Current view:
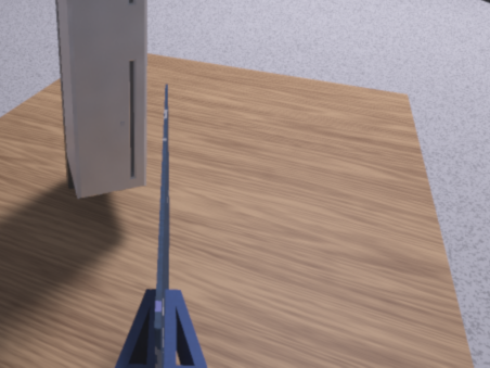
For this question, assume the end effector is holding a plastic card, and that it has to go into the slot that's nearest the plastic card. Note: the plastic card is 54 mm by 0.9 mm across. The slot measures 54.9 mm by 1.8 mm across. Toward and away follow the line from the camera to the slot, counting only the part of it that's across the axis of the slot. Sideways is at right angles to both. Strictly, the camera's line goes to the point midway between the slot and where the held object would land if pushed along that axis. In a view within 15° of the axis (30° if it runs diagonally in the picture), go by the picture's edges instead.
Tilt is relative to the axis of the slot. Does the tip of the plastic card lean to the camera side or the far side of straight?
It leans to the far side, by 9°.
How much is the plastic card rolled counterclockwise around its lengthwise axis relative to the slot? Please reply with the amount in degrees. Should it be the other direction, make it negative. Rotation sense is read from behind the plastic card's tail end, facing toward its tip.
+2
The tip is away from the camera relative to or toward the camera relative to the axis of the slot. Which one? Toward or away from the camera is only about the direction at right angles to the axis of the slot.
Toward
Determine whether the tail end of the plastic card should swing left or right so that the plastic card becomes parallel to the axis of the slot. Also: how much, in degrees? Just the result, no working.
Right, 18 degrees
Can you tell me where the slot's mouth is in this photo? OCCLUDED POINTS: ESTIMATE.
(132, 122)
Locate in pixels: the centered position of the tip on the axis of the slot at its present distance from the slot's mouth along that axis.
(161, 176)
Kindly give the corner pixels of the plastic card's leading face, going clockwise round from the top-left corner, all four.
(165, 87), (168, 87), (169, 219), (167, 219)
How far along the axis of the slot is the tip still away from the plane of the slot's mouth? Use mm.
38.8 mm
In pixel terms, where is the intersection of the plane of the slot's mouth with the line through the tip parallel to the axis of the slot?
(137, 106)
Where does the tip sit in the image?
(167, 157)
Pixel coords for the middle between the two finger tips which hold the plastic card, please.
(163, 311)
